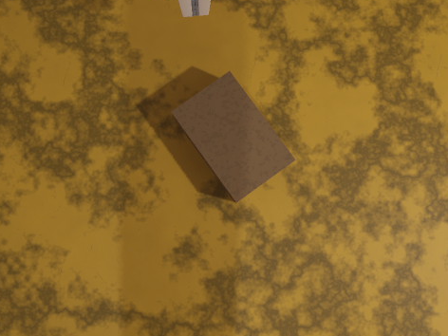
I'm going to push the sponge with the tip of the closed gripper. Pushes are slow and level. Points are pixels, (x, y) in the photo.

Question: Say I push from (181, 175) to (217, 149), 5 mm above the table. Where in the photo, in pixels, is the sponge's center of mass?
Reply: (231, 138)

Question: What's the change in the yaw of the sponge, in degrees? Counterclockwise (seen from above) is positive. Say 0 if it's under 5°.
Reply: 0
